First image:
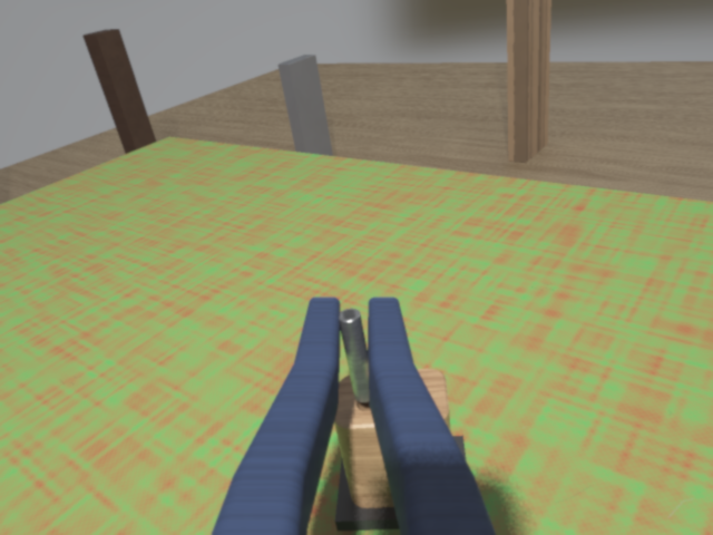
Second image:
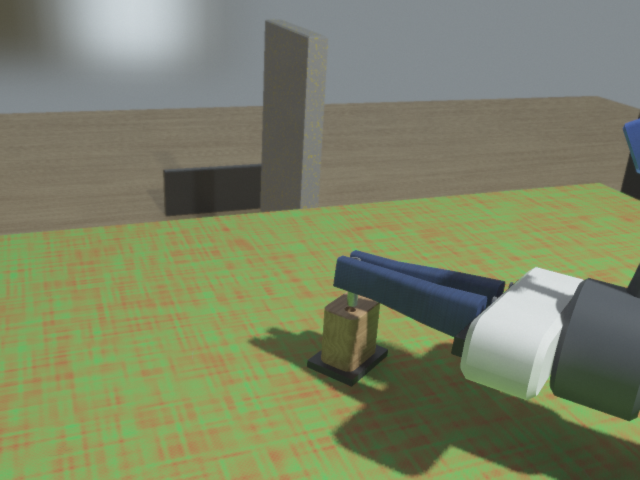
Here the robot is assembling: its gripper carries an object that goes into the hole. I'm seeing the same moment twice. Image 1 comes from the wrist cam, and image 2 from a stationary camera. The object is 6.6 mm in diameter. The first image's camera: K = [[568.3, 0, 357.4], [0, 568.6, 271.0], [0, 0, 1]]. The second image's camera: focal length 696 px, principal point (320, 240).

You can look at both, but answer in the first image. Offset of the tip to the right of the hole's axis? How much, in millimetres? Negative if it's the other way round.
0
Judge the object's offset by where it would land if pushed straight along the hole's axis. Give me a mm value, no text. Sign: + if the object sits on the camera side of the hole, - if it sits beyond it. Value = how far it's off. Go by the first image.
1
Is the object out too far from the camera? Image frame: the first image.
No
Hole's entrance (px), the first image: (367, 402)
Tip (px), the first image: (364, 394)
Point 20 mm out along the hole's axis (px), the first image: (358, 353)
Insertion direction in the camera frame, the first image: [0.14, 0.85, 0.50]
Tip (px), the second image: (352, 303)
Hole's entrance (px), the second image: (350, 309)
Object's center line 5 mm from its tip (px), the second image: (352, 296)
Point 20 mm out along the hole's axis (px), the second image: (352, 280)
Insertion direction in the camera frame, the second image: [-0.06, 0.92, 0.40]
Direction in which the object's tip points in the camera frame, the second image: [-0.05, 0.91, 0.40]
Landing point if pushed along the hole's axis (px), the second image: (351, 309)
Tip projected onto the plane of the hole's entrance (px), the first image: (366, 405)
